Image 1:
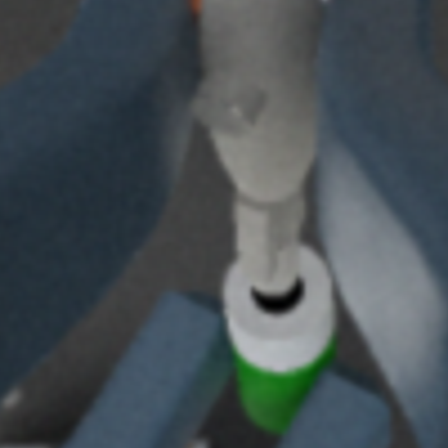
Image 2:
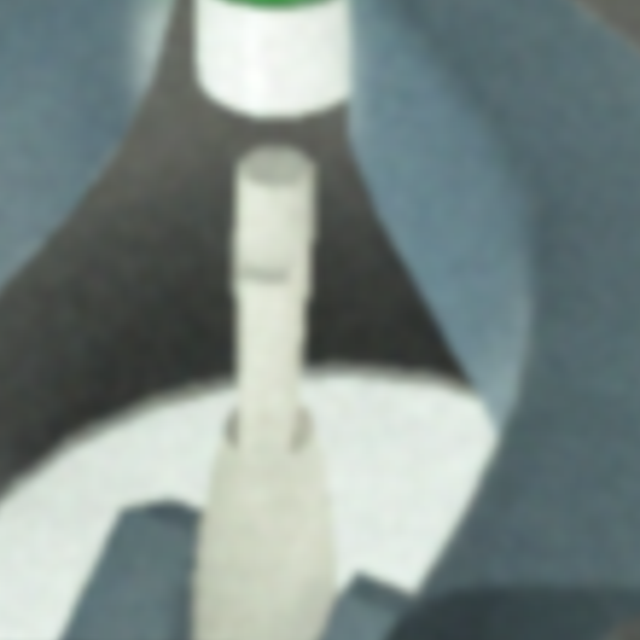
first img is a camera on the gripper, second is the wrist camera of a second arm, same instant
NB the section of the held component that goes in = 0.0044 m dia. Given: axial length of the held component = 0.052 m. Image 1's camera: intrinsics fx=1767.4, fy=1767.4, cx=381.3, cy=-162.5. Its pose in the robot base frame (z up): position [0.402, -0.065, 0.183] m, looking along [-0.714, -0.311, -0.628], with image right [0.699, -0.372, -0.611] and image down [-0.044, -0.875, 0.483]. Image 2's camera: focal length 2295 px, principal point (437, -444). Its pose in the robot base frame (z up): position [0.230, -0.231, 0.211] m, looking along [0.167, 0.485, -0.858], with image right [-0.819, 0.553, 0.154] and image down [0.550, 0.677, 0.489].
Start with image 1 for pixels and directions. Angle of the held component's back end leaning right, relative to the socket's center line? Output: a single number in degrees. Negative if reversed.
1.9

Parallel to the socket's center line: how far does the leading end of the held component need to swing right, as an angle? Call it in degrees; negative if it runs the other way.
1.9

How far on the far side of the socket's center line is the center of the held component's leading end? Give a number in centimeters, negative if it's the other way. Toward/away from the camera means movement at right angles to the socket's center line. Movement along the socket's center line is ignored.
-0.11

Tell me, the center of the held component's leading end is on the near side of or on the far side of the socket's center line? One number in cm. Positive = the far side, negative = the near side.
-0.11

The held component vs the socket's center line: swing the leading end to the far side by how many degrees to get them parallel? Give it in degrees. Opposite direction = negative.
-1.0
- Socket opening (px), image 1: (277, 290)
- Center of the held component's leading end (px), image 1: (273, 272)
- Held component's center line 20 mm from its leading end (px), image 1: (268, 164)
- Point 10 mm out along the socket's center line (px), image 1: (272, 240)
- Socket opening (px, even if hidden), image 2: (282, 68)
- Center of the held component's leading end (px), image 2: (274, 167)
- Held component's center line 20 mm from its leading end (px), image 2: (269, 438)
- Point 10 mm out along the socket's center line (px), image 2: (285, 210)
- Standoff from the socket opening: 0.62 cm
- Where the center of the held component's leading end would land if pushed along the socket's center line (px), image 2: (272, 77)
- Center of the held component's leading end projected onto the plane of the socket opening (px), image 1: (277, 302)
